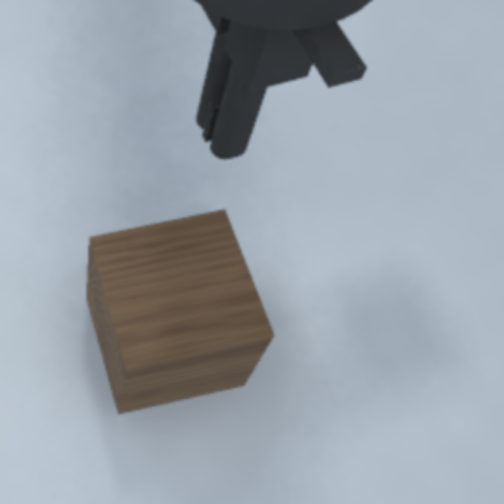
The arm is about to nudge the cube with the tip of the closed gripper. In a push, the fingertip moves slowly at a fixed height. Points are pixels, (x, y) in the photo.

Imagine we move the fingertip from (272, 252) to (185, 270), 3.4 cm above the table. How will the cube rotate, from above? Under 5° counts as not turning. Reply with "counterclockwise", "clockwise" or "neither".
counterclockwise
